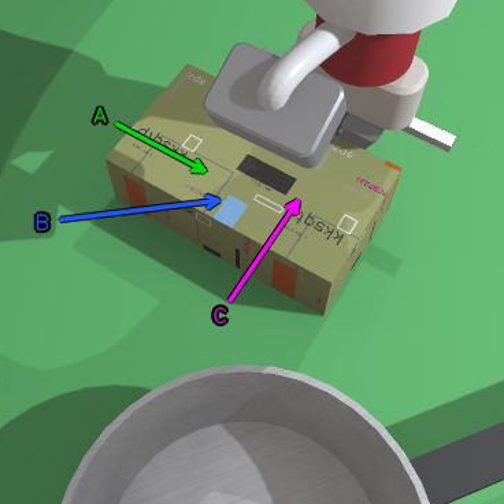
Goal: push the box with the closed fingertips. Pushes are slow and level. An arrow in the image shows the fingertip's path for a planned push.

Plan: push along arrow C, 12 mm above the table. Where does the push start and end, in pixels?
From (230, 300) to (297, 201)

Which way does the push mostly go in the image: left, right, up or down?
up

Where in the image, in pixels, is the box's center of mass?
(252, 184)

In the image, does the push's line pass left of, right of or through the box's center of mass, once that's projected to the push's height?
Right of it

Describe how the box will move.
It slides, and turns counterclockwise by about 20° (seen from above).
